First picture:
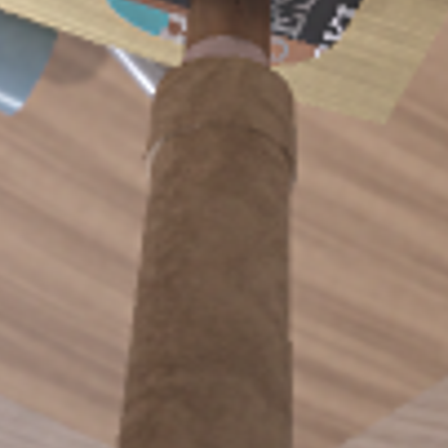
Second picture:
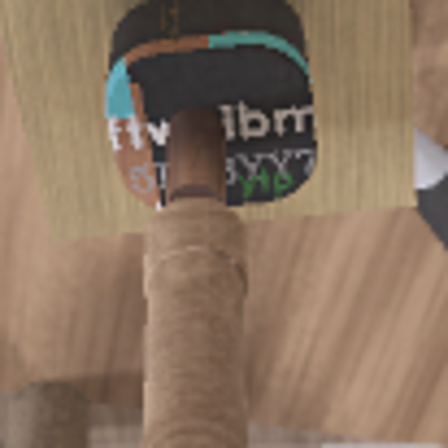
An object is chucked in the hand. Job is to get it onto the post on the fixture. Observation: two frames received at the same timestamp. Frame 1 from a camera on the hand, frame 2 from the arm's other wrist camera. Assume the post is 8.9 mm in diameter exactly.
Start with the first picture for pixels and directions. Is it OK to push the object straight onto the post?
Yes. It's lined up and straight, so guide it straight on.
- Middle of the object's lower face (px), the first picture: (223, 104)
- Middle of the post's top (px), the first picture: (225, 68)
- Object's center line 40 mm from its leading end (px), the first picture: (207, 408)
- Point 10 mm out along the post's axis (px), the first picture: (222, 128)
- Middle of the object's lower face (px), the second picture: (195, 235)
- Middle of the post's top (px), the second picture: (196, 207)
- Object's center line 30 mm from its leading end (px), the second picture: (195, 391)
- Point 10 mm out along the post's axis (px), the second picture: (196, 253)
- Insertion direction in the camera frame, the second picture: [0.01, -0.71, 0.70]
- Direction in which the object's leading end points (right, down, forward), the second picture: [0.01, -0.71, 0.70]
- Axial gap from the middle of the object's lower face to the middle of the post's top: 6.1 mm
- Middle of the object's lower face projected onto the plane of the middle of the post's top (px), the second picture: (195, 208)
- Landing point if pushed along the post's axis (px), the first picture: (225, 68)

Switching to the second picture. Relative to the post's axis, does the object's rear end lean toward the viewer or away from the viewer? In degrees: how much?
0 degrees

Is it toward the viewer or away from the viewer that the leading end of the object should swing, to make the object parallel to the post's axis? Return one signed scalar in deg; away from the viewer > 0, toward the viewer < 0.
0
